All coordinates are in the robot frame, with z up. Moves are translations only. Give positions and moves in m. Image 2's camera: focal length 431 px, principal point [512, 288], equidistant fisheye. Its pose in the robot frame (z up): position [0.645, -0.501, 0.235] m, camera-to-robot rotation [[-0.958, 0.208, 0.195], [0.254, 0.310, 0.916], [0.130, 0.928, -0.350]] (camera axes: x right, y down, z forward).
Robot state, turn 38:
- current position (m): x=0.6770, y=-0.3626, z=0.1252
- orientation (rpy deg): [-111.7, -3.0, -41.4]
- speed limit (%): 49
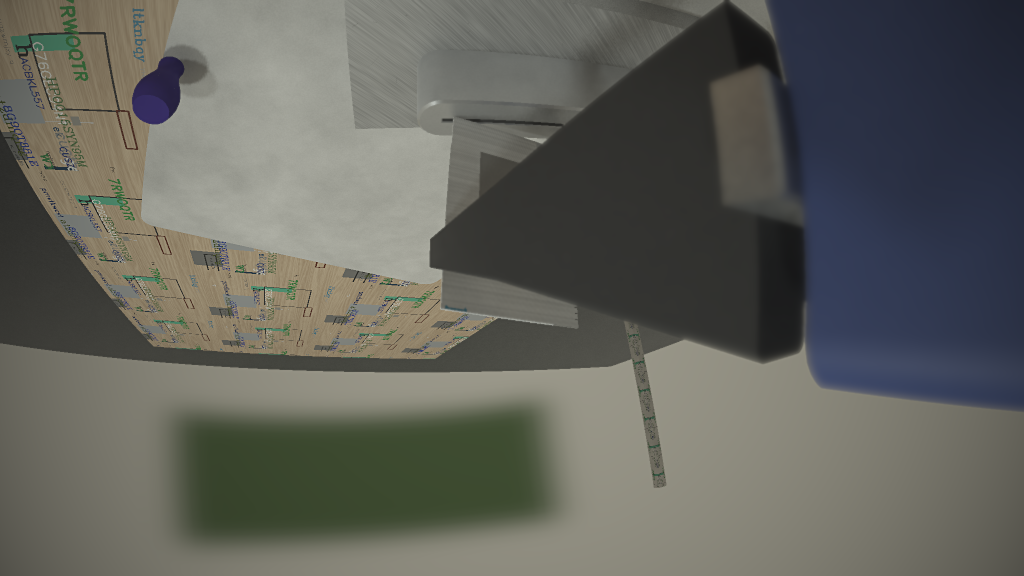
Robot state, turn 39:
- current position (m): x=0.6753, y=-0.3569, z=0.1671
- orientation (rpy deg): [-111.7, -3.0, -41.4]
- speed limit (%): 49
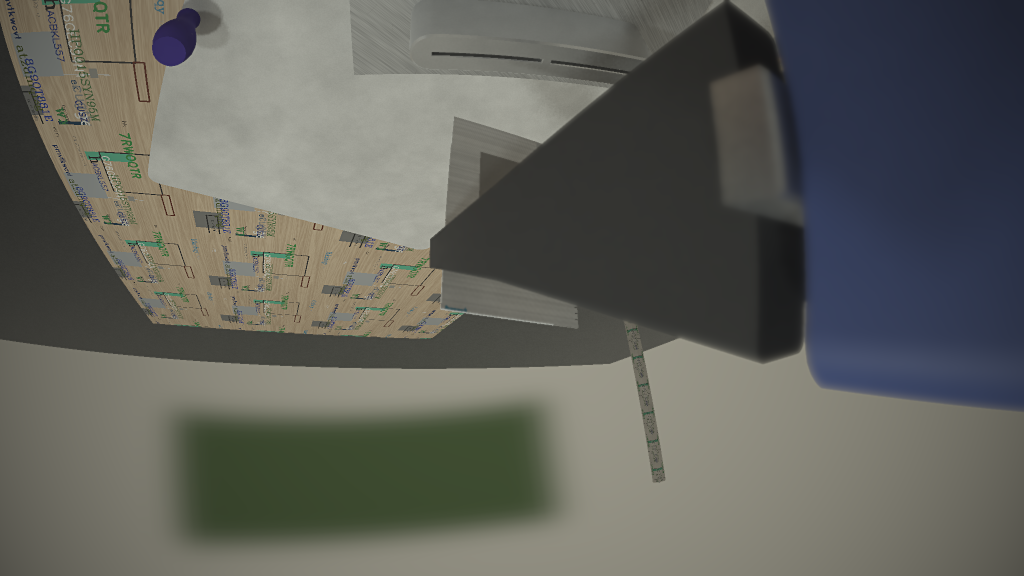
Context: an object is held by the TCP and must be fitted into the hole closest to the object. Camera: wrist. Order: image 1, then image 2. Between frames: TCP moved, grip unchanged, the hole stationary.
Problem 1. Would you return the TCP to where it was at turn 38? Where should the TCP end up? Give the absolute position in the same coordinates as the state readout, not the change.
x=0.6770, y=-0.3626, z=0.1252
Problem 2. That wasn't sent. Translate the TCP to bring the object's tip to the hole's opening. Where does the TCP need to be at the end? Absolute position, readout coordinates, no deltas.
x=0.6779, y=-0.3675, z=0.1219
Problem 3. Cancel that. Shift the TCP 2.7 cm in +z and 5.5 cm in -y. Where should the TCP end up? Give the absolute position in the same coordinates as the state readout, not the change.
x=0.6753, y=-0.4119, z=0.1941
